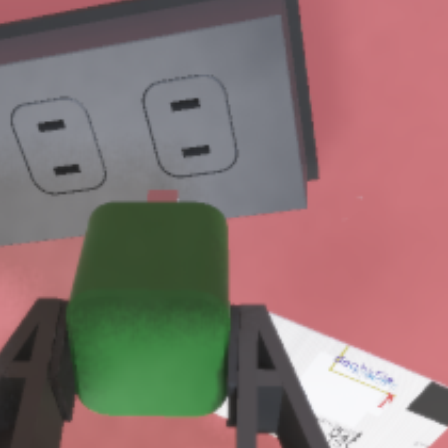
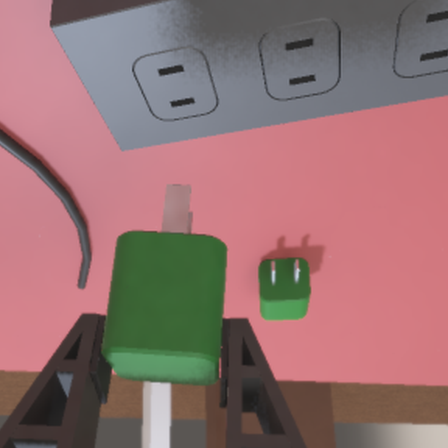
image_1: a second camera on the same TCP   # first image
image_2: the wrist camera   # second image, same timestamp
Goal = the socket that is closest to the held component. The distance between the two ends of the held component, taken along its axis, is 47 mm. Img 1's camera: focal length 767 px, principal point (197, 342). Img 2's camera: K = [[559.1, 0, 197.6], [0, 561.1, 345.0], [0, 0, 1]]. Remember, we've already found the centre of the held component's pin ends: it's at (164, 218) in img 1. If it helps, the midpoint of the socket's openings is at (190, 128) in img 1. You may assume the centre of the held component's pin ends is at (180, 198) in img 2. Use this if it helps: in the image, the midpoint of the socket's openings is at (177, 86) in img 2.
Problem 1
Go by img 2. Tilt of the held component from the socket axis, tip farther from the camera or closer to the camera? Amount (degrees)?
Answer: closer, 2°

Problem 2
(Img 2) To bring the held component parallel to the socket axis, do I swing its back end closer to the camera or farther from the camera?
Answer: closer

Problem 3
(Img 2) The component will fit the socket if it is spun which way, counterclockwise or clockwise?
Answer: counterclockwise

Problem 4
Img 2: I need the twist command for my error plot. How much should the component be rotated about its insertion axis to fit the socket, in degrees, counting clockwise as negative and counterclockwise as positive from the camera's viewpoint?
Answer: 12°

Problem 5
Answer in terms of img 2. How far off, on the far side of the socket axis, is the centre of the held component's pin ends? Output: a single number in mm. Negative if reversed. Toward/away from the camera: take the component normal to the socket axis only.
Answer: -2.4

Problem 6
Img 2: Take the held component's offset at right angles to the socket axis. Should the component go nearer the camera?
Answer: No

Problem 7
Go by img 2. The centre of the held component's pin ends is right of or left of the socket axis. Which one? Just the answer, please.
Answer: right

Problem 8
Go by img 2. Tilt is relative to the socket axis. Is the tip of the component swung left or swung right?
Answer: It's swung right.

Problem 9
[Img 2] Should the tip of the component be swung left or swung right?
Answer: It should be swung left.

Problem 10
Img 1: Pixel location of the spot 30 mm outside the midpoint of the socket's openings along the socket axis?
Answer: (174, 188)

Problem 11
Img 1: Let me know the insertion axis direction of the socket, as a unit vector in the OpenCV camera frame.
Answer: [0.11, -0.65, 0.75]

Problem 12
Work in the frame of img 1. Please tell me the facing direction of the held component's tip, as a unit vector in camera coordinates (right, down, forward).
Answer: [0.02, -0.64, 0.77]

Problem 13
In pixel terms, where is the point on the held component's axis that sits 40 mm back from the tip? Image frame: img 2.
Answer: (165, 342)

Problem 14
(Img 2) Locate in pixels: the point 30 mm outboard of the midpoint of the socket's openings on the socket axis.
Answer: (176, 174)

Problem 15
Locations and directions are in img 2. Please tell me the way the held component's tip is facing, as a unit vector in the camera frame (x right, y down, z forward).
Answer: [0.08, -0.95, 0.29]

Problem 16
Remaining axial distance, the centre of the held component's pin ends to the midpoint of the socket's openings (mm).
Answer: 39.2 mm

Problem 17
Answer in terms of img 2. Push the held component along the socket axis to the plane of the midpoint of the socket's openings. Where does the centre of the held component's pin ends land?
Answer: (180, 80)

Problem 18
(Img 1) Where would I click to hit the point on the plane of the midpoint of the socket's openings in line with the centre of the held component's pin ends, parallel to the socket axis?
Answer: (186, 136)
